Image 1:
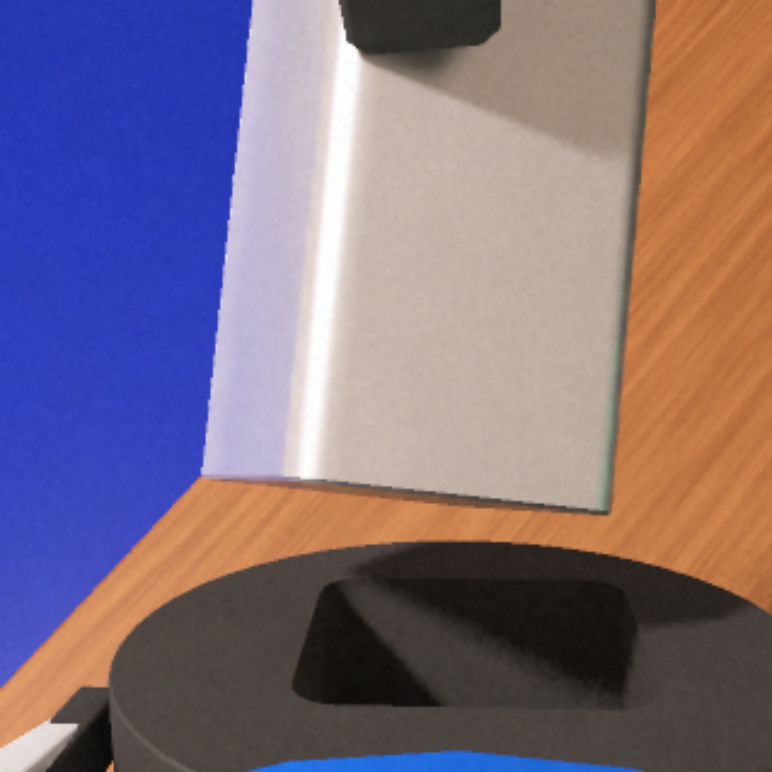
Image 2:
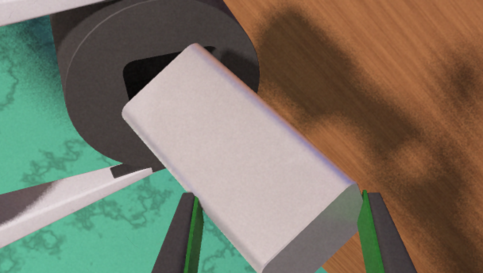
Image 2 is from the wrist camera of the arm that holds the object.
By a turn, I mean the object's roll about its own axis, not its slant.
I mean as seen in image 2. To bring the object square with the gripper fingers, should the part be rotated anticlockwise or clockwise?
Clockwise
